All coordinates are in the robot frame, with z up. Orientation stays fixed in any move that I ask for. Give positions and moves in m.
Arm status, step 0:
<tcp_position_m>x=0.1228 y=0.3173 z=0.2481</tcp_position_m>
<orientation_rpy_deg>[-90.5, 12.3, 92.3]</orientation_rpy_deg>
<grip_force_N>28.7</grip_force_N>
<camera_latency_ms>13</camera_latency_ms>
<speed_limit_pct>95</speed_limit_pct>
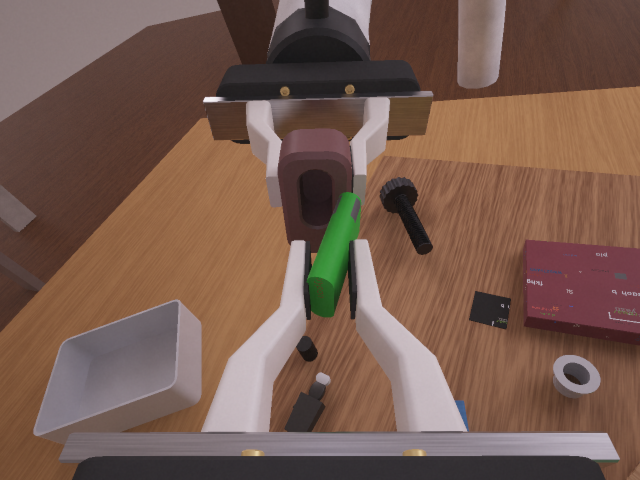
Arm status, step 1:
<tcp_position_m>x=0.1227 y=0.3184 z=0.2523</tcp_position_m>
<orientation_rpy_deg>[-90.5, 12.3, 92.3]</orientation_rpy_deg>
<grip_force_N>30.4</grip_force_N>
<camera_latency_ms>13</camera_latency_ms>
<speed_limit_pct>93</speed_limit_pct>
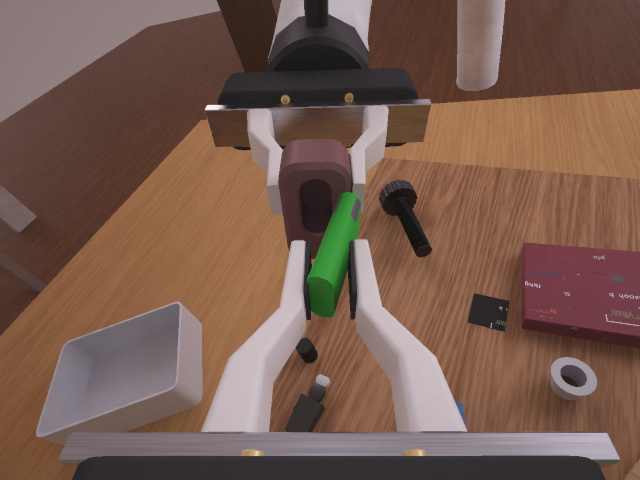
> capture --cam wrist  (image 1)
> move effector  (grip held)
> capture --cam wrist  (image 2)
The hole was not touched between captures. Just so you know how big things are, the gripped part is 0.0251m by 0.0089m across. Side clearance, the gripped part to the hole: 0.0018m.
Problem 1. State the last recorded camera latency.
13 ms

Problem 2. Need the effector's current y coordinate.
0.3184
